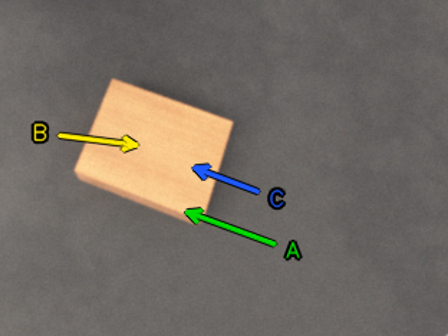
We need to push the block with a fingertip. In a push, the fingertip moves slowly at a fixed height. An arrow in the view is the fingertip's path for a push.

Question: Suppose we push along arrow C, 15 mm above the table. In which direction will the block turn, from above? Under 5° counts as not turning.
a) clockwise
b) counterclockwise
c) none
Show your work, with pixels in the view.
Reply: The push goes from (257, 191) to (195, 168).
In the view, it goes mostly left.
The center of mass is at (154, 151).
The push's line passes through the center of mass.
Pushing left, through the center of mass, slides it with almost no turn.
Answer: c
